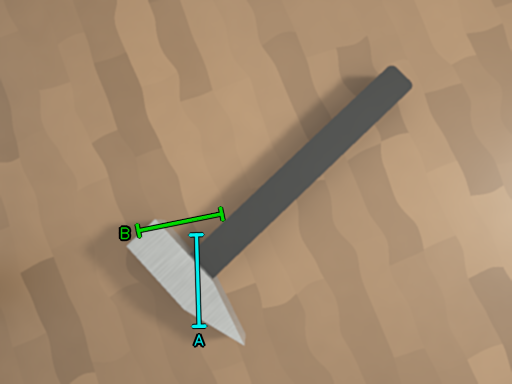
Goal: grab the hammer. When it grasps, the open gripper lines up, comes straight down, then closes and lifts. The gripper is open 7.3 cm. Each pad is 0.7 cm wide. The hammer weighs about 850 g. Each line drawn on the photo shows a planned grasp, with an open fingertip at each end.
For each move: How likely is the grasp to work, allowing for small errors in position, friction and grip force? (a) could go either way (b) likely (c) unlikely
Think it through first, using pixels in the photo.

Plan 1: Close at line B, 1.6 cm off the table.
Open fingertips: (138, 230) and (221, 213)
Way in: a finger hits the hammer at (228, 217).
Answer: c
